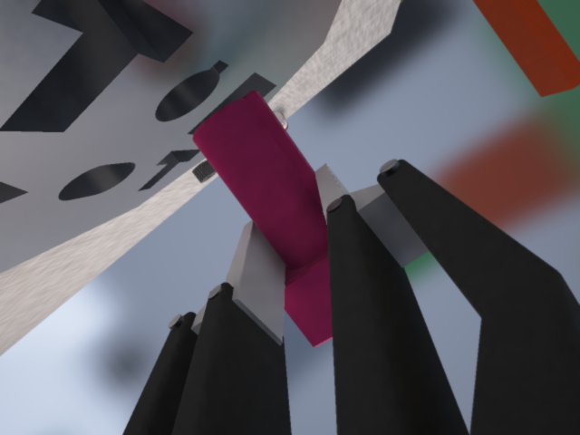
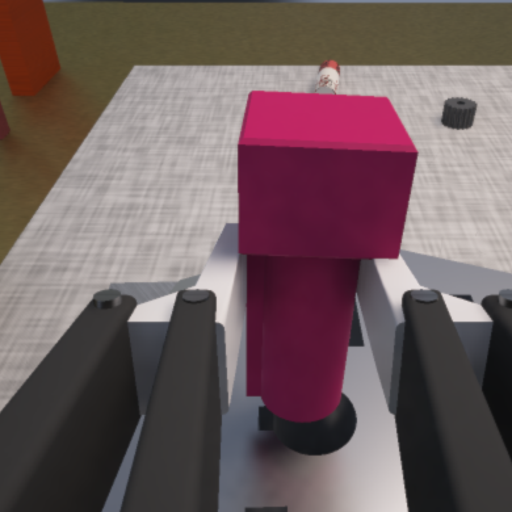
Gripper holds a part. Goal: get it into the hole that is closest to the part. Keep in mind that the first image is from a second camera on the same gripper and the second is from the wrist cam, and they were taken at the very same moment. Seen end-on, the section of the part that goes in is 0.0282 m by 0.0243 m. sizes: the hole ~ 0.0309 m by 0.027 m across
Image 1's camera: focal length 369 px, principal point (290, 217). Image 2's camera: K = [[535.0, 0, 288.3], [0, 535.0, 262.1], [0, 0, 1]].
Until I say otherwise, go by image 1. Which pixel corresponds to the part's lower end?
(219, 117)
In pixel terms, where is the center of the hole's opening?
(188, 96)
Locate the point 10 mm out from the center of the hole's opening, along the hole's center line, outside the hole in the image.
(206, 119)
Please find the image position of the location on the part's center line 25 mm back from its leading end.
(261, 176)
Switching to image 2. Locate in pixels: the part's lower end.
(300, 392)
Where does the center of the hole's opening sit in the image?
(313, 416)
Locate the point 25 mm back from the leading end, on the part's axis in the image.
(305, 328)
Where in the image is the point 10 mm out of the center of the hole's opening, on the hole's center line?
(314, 396)
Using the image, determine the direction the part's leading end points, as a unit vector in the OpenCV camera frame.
[-0.05, 0.84, 0.55]
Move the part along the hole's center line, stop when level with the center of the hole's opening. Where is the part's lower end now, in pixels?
(299, 417)
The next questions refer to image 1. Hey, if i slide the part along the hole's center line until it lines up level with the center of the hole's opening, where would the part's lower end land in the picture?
(197, 88)
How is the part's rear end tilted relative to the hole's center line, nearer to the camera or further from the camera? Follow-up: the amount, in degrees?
6° further
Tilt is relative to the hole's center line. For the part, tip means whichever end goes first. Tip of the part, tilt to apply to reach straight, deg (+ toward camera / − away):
-6°
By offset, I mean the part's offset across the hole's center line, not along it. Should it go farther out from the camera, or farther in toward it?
Farther out from the camera, 1.4 mm.
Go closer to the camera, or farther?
Farther.
